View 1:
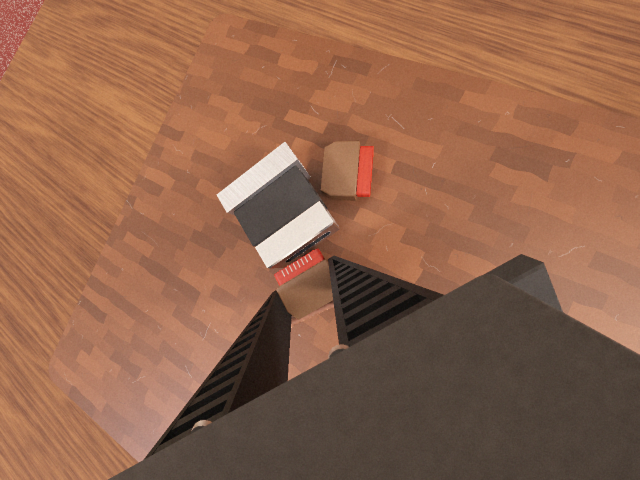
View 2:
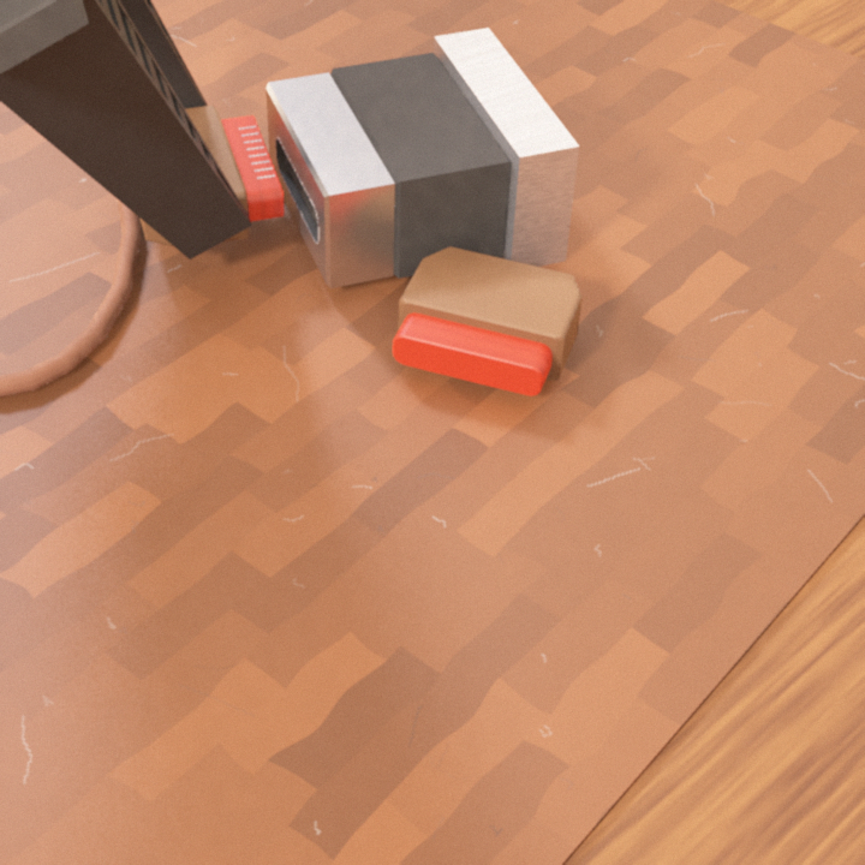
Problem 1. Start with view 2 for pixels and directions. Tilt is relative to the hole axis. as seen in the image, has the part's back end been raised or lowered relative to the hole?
it's been raised.
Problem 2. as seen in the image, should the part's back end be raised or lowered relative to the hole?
it should be lowered.
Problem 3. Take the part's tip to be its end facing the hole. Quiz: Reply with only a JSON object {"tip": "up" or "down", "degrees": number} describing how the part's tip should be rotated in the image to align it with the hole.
{"tip": "up", "degrees": 1.8}
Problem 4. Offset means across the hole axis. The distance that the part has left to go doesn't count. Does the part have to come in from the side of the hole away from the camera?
Yes
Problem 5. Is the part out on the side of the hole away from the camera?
Yes
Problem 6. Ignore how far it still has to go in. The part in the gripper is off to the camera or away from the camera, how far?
Away from the camera, 7.6 mm.
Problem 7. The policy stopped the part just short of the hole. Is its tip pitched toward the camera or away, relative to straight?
Its tip is pitched toward the camera.
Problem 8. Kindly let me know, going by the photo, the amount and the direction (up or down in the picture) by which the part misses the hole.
Up, 5.6 mm
